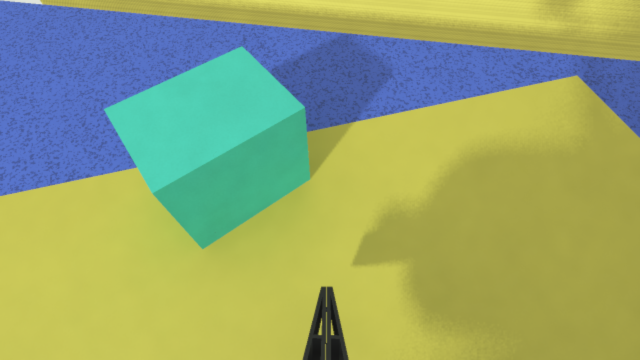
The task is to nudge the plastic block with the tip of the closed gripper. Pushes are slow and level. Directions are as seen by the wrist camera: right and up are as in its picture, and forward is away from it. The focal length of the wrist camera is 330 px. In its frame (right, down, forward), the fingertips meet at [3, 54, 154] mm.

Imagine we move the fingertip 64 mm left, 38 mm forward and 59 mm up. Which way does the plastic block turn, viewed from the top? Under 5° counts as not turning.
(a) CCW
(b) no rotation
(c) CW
c
